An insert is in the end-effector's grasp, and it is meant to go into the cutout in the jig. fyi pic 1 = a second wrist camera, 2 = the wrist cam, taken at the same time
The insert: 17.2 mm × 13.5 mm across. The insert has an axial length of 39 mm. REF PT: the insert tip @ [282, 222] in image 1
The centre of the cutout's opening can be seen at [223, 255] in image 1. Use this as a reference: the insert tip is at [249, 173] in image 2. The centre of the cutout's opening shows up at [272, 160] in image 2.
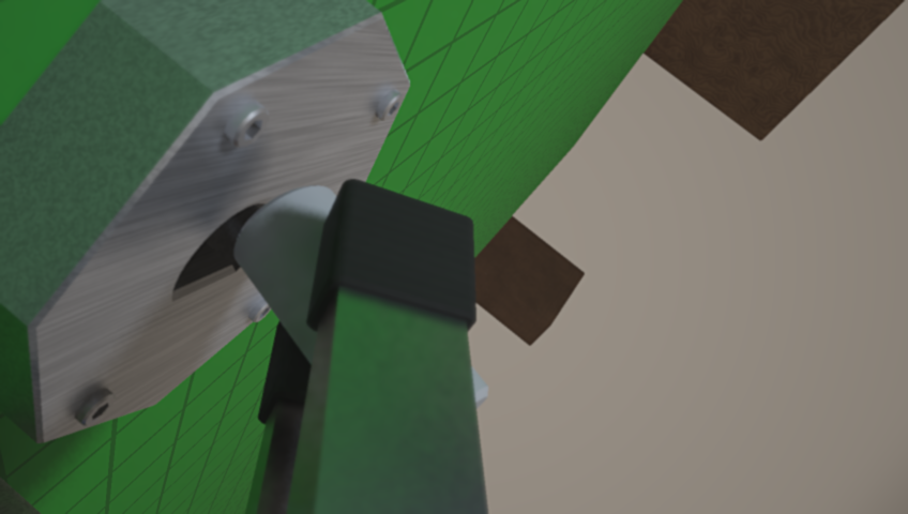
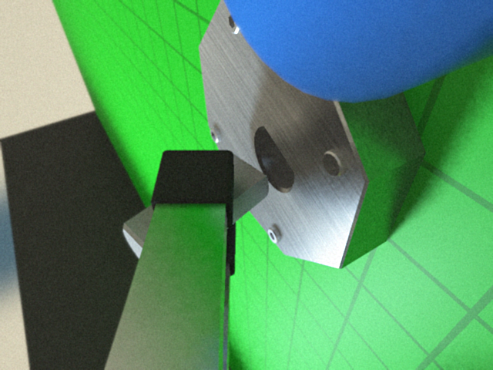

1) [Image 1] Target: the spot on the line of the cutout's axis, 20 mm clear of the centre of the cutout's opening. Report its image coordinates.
[325, 339]
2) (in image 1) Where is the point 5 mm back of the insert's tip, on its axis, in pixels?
[301, 247]
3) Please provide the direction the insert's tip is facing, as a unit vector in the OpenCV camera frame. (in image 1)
[-0.62, -0.74, 0.26]
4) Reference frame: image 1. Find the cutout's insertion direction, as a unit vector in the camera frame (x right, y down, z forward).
[-0.78, -0.62, 0.08]
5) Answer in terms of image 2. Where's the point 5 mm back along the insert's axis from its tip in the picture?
[237, 182]
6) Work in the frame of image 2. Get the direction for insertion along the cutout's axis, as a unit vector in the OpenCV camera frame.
[0.86, -0.38, 0.35]
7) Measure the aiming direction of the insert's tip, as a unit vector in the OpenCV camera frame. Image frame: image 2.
[0.69, -0.52, 0.50]
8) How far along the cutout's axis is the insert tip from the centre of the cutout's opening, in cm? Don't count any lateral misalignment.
0.4 cm
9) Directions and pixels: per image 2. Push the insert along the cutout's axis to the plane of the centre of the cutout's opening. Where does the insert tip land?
[261, 168]
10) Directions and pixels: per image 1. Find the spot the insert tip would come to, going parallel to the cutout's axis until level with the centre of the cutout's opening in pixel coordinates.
[260, 204]
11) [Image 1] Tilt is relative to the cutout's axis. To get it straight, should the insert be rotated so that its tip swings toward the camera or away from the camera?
Toward the camera
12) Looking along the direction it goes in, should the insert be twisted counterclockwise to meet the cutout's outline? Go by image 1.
No.
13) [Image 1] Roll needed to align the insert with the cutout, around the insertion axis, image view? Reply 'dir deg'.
cw 19
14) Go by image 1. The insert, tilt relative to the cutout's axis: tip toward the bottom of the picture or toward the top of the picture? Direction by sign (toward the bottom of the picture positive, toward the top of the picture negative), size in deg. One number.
-13
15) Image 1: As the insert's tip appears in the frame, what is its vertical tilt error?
Tip tilted up
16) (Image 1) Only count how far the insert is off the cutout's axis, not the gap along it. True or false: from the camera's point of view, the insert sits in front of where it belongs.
True
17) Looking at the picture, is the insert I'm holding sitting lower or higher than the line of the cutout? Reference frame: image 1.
higher
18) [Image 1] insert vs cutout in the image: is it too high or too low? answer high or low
high
